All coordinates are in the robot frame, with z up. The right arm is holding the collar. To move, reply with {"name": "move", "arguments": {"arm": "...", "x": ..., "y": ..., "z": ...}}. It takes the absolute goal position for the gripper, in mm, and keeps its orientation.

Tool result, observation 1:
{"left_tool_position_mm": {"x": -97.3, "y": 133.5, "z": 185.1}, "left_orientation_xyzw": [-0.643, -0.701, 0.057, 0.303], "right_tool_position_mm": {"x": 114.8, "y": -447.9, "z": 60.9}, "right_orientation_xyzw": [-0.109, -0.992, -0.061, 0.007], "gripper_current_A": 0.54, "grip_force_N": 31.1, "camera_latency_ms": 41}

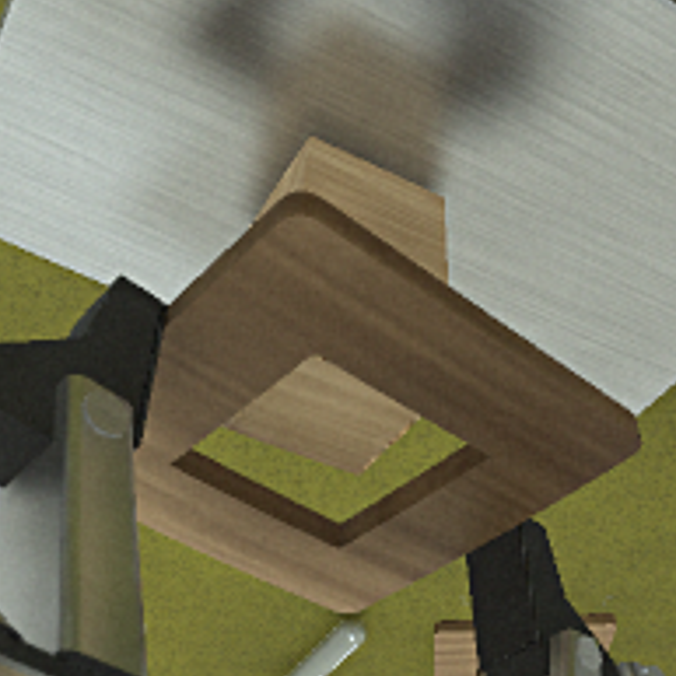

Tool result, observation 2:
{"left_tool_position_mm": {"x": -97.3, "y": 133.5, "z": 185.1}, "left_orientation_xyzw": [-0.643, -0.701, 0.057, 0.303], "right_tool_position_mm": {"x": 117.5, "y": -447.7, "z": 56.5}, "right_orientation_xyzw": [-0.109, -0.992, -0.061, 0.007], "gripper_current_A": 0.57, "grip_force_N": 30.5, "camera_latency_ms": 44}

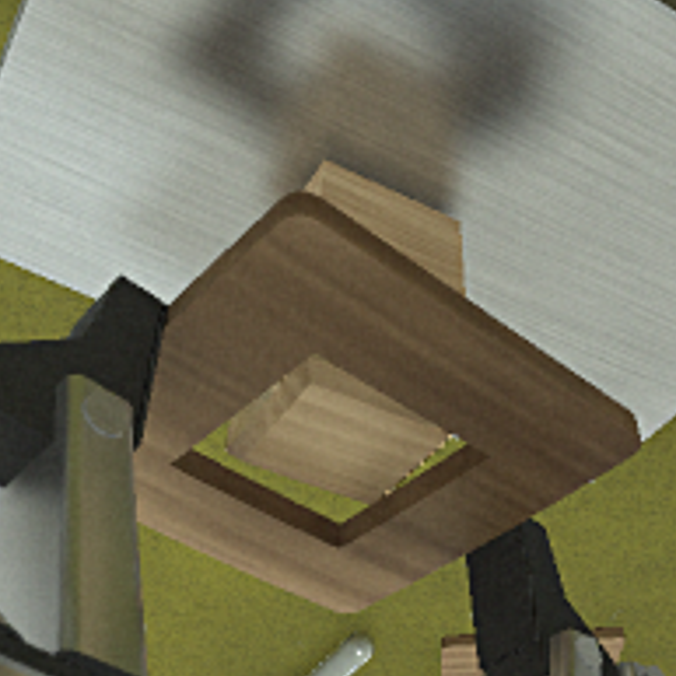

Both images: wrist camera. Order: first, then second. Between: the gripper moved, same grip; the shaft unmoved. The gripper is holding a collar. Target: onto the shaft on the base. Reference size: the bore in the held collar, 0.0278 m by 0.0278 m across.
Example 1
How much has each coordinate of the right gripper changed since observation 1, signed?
{"x": 2.7, "y": 0.2, "z": -4.4}
